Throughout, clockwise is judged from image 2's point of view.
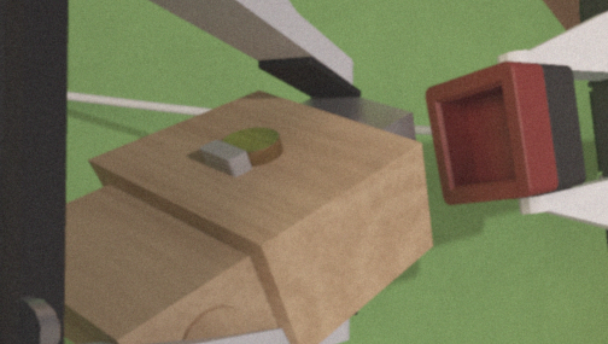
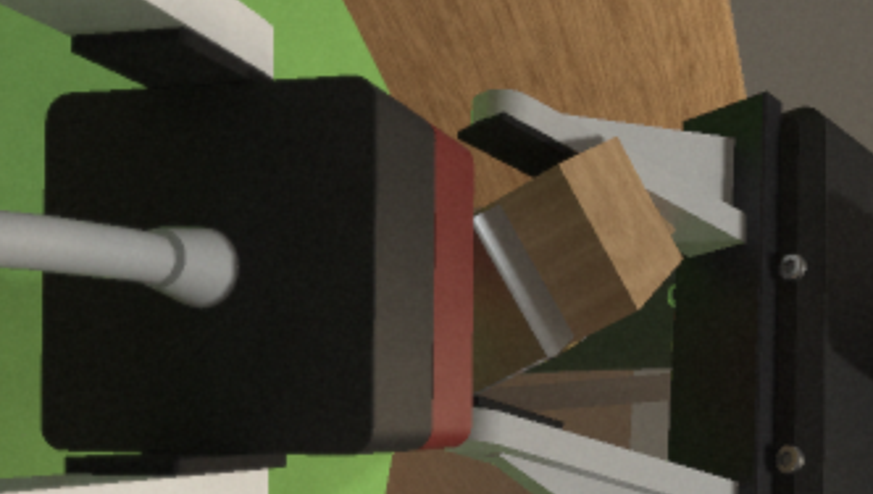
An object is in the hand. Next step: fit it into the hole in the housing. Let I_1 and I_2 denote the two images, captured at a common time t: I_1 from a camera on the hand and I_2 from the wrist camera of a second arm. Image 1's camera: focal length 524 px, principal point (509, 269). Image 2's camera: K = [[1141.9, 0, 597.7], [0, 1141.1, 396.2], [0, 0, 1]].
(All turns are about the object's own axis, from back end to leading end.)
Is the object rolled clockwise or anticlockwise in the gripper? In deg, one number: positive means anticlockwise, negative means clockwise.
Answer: 24
